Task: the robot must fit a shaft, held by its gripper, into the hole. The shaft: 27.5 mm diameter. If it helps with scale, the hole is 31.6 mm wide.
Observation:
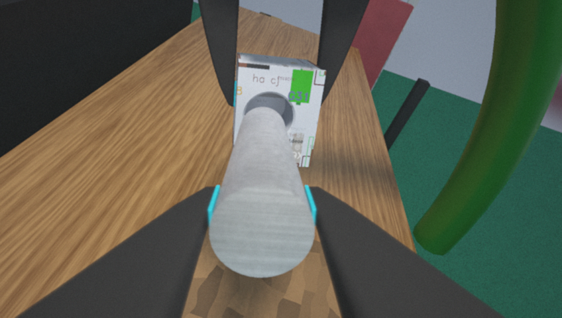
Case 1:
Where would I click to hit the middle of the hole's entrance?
(269, 118)

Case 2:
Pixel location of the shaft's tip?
(262, 129)

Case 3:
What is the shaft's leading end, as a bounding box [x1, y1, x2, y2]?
[240, 106, 285, 150]

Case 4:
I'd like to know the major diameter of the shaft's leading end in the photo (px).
45 px

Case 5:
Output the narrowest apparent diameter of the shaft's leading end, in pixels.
43 px

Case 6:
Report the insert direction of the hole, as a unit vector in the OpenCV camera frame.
[-0.14, -0.41, 0.90]

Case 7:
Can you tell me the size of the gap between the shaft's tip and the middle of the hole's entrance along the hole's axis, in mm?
10.6 mm

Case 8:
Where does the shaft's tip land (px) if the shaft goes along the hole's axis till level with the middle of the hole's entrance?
(261, 123)

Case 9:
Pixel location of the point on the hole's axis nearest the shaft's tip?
(271, 123)

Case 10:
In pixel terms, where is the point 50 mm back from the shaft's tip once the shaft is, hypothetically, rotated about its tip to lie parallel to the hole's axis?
(272, 164)

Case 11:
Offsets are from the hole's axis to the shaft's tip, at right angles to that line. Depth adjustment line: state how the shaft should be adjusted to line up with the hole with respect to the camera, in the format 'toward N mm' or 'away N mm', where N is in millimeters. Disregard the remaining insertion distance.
toward 2.1 mm

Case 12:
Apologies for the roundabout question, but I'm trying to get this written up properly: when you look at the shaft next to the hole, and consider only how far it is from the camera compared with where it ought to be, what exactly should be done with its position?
Move it closer to the camera

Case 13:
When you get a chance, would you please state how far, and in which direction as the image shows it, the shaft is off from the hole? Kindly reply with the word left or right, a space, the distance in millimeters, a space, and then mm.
left 6.1 mm

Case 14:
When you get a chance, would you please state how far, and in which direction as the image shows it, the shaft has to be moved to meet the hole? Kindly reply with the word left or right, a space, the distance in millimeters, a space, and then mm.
right 6.1 mm

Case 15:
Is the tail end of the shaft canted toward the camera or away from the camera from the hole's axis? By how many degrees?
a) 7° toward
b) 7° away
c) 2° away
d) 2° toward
a

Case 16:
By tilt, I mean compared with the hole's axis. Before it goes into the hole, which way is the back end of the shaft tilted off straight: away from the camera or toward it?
The back end is tilted 7° toward the camera.
